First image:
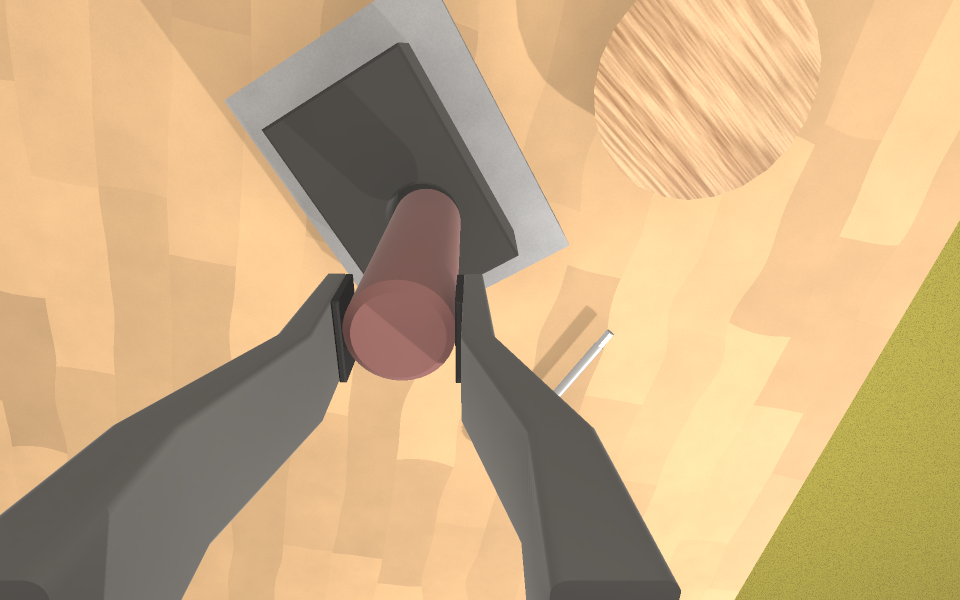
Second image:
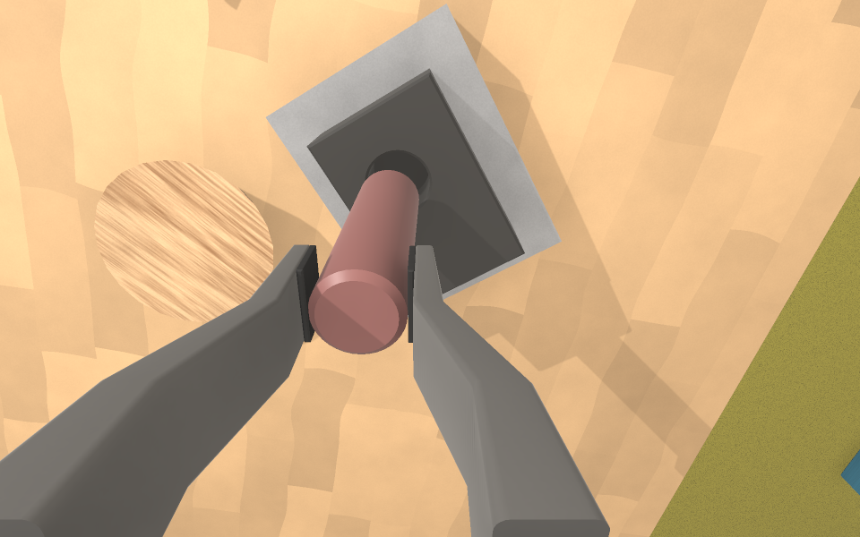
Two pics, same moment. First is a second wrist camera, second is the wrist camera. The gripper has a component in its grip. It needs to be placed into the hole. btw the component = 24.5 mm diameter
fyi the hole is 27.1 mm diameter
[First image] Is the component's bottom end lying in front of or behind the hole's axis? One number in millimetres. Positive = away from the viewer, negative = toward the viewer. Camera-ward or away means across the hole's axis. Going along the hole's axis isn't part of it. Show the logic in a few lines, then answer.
The first image: leading end at (427, 220), hole at (422, 218)
The second image: leading end at (389, 197), hole at (398, 183)
Let g be the gap along the axis, d the offset away from the first image's camera, and s the offset to the right in the first image
s ≈ 2.1 mm
In the first image it looks 0.1 mm out along the axis: 0.3 g + 0.95 d - 0.02 s = 0.1
In the second image it looks 6.3 mm out along the axis: 0.27 g - 0.96 d - 0.1 s = 6.3
Solving: g = 11.6 mm, d = -3.5 mm
Answer: -3.5
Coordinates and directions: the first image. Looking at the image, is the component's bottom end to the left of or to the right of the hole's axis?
Right
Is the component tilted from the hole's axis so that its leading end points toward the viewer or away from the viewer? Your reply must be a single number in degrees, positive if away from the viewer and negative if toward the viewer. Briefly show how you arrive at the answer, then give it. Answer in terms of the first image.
Leading end at (427, 220)
50 mm back along its center line: (415, 267)
If it were straight, that would be at (413, 271)
The difference has a component of 4.6 px toward the viewer
At about 3.22 px/mm, that's 4.6 / 3.22 = 1.4 mm
Its rear end leans asin(1.4 / 50) = 2° that way, so its leading end points away from the viewer
Answer: +2
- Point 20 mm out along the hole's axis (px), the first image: (417, 234)
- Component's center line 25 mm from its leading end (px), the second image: (383, 219)
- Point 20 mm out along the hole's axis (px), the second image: (395, 197)
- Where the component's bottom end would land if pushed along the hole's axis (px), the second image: (391, 189)
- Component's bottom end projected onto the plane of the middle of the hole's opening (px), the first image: (430, 211)
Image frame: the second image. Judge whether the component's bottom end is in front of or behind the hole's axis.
Behind
